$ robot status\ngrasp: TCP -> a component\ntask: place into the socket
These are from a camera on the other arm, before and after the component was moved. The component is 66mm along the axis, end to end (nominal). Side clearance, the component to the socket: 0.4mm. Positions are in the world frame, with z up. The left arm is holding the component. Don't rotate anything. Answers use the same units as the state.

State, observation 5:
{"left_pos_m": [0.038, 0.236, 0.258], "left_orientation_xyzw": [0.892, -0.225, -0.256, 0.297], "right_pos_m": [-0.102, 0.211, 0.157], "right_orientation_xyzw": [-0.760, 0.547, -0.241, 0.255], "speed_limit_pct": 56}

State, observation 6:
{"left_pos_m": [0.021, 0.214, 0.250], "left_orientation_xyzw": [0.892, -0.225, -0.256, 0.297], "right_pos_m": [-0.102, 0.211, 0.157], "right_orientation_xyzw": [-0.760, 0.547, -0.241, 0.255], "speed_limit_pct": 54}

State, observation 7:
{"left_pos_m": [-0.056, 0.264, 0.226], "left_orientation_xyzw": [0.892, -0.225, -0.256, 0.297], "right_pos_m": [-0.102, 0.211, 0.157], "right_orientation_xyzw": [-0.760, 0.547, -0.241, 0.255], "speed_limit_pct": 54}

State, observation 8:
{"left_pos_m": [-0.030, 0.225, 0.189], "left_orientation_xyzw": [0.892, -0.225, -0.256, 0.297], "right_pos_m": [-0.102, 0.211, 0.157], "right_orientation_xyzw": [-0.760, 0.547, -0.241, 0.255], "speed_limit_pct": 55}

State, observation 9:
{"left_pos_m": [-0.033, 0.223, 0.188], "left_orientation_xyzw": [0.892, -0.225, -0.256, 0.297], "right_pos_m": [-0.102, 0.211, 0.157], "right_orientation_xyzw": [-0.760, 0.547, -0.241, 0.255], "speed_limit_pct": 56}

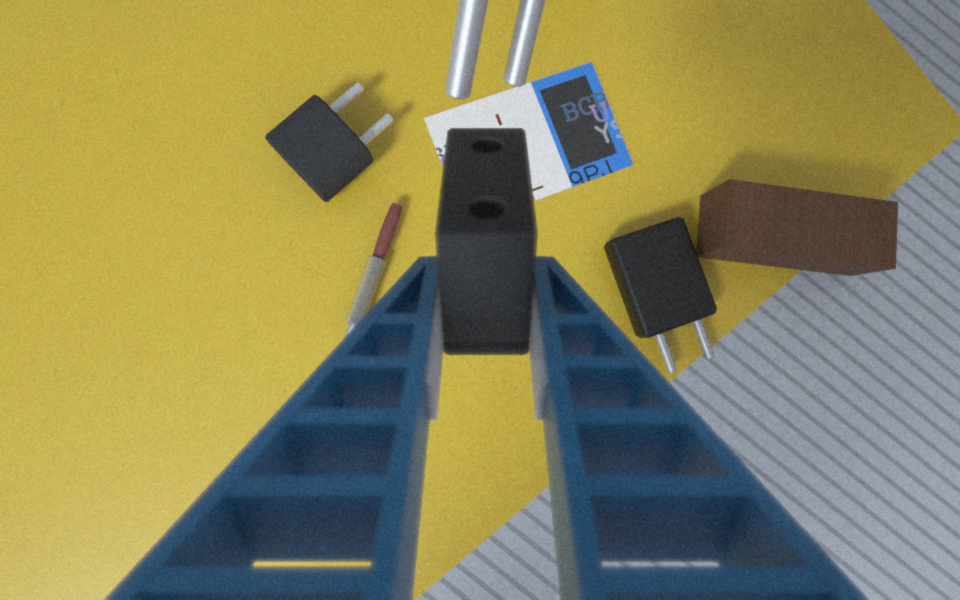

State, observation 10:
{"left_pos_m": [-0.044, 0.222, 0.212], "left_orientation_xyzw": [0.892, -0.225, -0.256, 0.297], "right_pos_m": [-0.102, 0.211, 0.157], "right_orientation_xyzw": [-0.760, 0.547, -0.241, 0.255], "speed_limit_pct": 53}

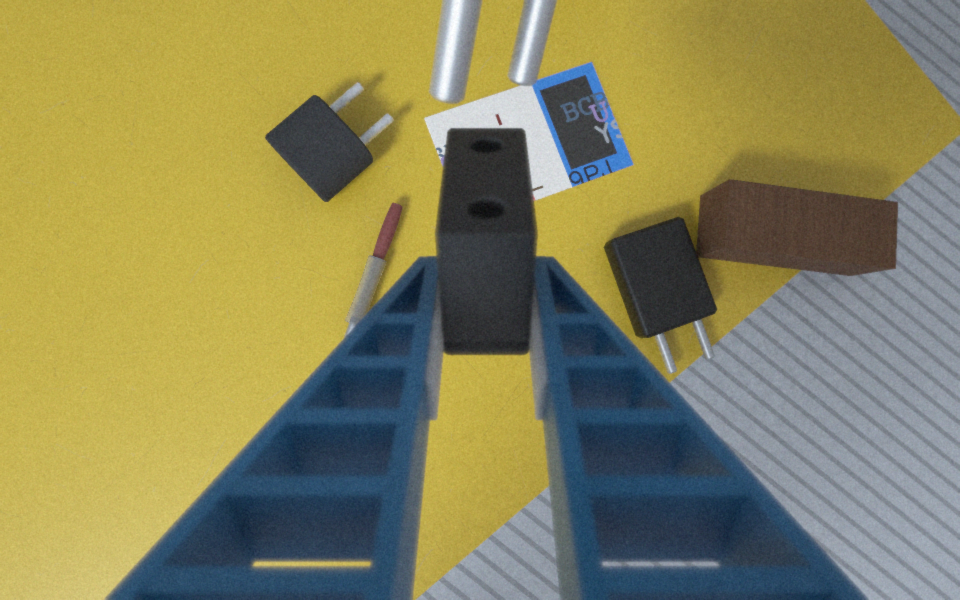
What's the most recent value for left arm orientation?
[0.892, -0.225, -0.256, 0.297]
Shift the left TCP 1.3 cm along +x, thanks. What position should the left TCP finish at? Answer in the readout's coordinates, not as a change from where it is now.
[-0.031, 0.222, 0.212]
